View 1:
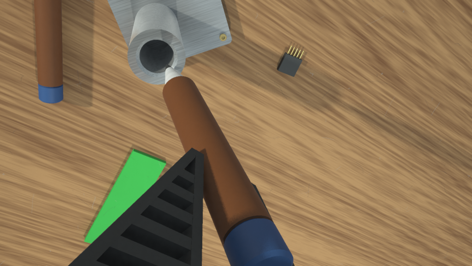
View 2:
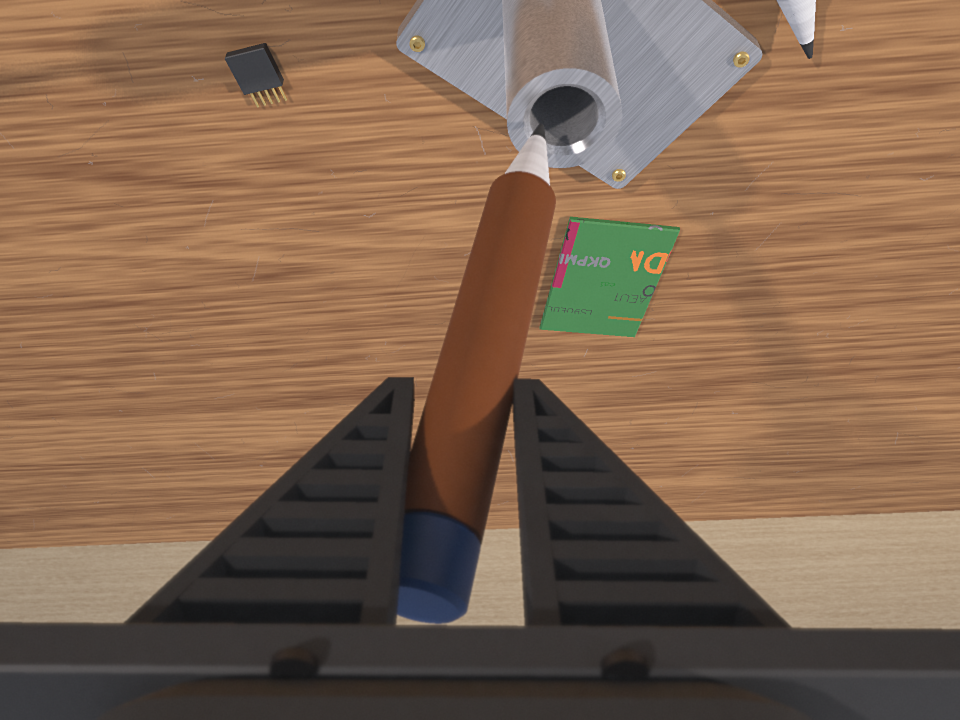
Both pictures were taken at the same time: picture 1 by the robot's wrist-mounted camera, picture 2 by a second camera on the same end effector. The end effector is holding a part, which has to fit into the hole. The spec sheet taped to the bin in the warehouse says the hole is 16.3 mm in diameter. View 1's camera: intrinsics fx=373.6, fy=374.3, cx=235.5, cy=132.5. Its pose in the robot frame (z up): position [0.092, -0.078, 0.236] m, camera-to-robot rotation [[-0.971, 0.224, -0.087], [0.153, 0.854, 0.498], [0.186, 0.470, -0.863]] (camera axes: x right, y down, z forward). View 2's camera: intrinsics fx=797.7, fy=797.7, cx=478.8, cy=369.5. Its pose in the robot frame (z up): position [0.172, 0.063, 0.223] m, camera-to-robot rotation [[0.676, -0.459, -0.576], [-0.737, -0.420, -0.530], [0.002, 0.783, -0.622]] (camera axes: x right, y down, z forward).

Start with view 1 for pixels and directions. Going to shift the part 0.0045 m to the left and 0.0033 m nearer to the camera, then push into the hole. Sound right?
No. Tilt the part's tail end 10° to the left and 7° nearer to the camera, pivoting on its leading end. Then make that move, and push it straight in.
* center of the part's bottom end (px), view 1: (167, 65)
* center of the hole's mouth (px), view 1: (157, 57)
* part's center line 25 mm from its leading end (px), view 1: (178, 90)
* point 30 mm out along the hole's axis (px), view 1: (157, 79)
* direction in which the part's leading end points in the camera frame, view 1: [-0.34, -0.55, 0.76]
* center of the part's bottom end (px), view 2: (541, 126)
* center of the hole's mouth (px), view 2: (564, 121)
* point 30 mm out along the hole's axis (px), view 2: (574, 204)
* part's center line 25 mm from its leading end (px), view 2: (523, 194)
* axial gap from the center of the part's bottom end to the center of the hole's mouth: 0.0020 m
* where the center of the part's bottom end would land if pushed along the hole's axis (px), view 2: (540, 121)
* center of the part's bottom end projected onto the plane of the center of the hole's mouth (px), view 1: (167, 64)

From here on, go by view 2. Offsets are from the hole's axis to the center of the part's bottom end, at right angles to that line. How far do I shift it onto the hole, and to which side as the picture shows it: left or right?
5.5 mm to the right
